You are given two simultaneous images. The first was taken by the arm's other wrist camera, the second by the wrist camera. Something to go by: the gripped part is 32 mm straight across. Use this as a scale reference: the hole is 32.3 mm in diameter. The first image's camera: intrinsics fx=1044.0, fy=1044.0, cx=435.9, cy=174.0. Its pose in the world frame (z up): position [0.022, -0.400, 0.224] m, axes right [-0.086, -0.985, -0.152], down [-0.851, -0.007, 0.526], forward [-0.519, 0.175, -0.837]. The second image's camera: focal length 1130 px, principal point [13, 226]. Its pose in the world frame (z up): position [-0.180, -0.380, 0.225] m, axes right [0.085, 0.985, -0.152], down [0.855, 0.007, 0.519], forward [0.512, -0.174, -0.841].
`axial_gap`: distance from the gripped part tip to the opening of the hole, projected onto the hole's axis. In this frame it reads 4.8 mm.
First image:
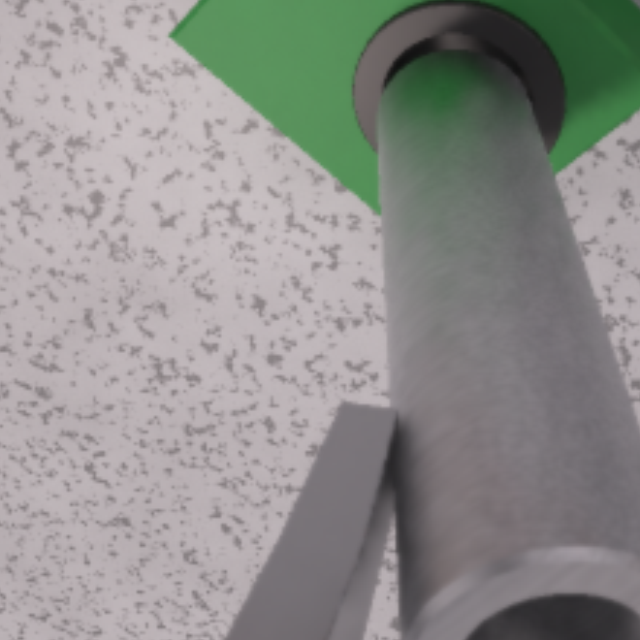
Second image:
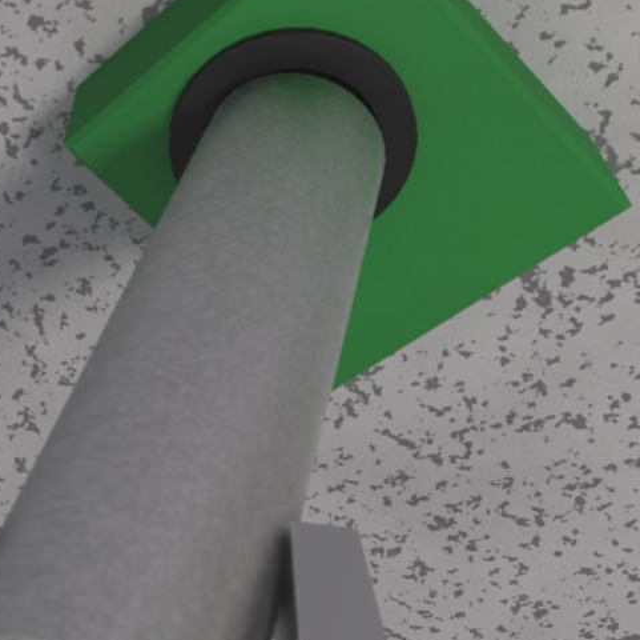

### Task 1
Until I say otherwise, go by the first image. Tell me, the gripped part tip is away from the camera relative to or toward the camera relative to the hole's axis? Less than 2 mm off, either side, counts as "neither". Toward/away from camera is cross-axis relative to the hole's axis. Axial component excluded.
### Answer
neither
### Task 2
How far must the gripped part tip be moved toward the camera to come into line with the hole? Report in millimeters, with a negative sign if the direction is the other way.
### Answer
1
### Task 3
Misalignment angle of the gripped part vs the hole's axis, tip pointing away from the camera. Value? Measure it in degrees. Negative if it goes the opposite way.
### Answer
5
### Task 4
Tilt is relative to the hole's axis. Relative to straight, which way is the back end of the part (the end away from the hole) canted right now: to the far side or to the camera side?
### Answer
Camera side
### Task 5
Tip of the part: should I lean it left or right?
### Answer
Right.
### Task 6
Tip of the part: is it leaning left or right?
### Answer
Left.
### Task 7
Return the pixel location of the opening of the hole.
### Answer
[457, 104]
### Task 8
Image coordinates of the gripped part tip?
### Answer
[453, 121]
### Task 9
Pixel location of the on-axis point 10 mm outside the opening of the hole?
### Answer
[450, 127]
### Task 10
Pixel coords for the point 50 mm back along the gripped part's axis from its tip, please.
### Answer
[479, 257]
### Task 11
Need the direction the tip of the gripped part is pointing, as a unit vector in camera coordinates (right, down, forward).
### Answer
[-0.07, -0.49, 0.87]
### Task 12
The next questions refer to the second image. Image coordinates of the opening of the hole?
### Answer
[290, 148]
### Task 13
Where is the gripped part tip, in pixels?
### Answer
[293, 153]
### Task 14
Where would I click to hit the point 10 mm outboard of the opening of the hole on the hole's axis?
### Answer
[293, 173]
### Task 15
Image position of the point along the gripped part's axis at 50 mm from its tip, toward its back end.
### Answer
[233, 313]
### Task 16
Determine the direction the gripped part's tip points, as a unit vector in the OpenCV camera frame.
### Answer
[0.37, -0.52, 0.77]
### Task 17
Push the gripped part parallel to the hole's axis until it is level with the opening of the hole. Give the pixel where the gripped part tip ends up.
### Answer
[291, 141]
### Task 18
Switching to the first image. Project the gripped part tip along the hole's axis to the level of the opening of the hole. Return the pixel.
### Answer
[457, 110]
